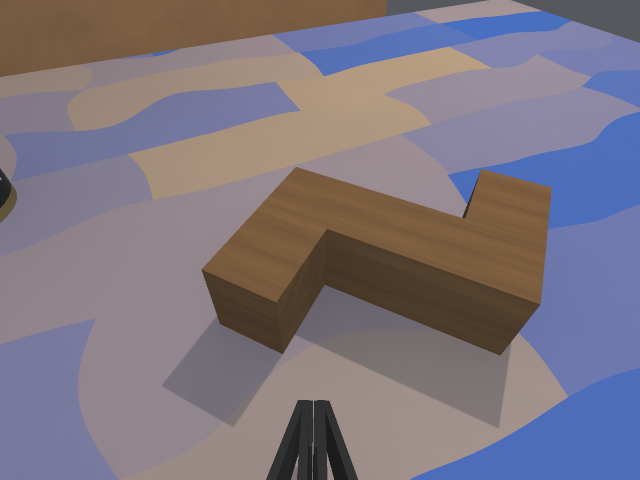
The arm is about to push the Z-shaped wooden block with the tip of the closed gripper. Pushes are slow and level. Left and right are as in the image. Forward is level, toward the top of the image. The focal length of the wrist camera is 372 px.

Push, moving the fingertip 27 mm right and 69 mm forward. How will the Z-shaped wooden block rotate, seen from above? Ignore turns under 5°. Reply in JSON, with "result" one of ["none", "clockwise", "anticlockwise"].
{"result": "clockwise"}

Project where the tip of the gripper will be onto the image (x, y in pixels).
(384, 232)

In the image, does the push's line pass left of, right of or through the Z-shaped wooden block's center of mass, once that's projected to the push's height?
Left of it

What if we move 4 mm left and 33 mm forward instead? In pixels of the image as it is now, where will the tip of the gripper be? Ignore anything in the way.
(303, 309)
